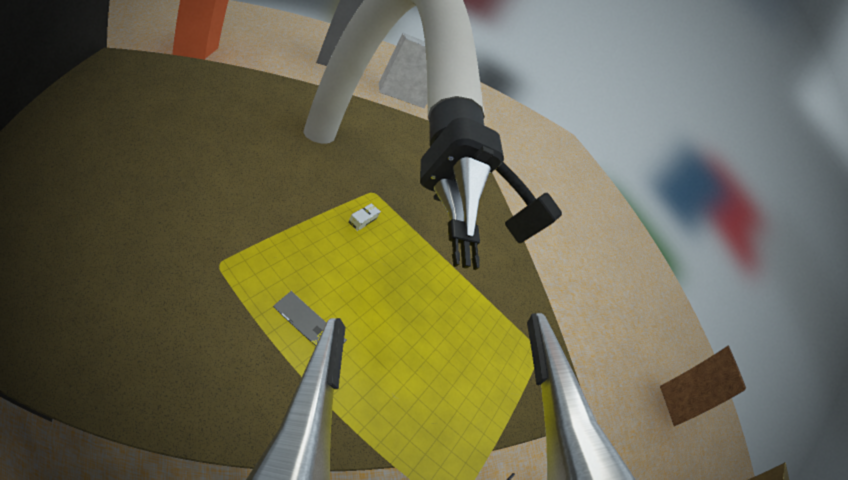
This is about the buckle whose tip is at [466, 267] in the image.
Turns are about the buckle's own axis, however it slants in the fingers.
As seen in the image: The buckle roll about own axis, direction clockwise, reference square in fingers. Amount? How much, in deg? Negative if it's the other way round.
-1
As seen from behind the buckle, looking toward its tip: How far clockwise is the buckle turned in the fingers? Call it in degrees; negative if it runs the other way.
1
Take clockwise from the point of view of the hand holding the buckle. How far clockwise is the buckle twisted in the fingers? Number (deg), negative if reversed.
1
